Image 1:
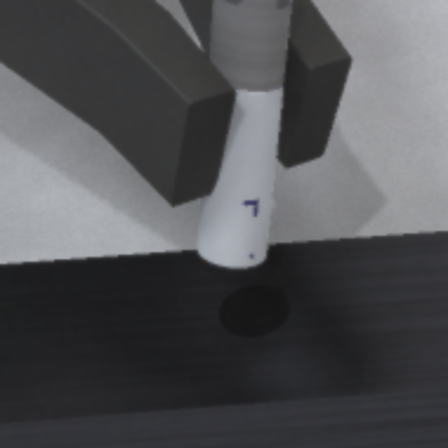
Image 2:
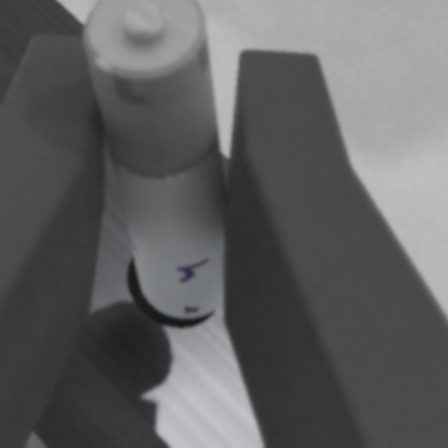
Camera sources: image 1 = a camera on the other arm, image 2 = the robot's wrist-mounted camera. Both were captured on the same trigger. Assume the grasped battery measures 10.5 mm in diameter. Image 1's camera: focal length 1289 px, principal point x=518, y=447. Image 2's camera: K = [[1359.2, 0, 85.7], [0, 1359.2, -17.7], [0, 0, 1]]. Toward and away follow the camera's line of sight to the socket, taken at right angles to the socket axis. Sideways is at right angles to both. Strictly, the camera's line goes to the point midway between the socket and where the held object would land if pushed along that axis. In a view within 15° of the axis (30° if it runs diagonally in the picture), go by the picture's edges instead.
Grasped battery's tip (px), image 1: x=231, y=252
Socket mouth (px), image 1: x=254, y=310
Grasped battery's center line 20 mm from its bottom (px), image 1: x=241, y=131
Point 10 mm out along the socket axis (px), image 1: x=242, y=265
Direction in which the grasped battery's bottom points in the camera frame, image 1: [-0.20, 0.80, 0.57]
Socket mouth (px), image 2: x=173, y=283
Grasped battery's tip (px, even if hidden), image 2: x=187, y=275
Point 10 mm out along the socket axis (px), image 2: x=199, y=239
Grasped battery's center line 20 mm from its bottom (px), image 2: x=170, y=177
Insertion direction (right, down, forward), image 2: [-0.23, 0.65, 0.72]
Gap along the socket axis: 9.1 mm
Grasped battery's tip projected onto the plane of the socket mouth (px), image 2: x=164, y=314
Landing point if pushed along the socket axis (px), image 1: x=243, y=293
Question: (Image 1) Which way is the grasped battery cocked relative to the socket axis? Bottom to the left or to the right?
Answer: Left
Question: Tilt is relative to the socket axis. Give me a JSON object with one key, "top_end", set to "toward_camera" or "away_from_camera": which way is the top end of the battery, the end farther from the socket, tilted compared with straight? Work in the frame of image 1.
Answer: {"top_end": "away_from_camera"}
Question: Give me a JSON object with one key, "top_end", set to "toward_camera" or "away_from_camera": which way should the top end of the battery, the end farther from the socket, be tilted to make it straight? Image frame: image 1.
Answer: {"top_end": "toward_camera"}
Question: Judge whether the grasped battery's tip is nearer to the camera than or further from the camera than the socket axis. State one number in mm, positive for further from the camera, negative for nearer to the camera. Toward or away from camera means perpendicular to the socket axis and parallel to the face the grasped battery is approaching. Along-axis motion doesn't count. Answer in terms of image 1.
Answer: 4.2
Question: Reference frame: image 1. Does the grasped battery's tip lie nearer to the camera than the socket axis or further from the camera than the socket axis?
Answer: Further
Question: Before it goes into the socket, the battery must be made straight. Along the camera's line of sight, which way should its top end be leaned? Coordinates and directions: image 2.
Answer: Away from the camera
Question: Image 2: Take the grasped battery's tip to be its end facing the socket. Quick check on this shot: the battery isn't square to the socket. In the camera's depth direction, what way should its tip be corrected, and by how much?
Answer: Toward the camera, 12°
